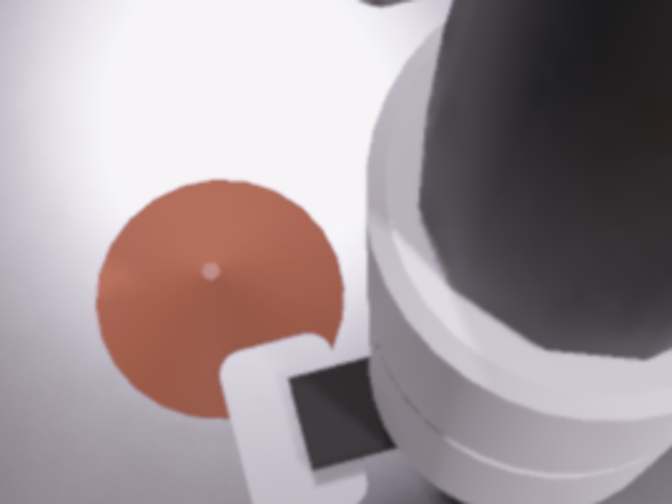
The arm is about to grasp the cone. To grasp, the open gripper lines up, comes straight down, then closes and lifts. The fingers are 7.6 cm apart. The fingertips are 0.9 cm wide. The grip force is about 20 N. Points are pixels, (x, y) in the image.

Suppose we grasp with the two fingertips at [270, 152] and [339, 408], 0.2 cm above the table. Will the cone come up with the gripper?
No
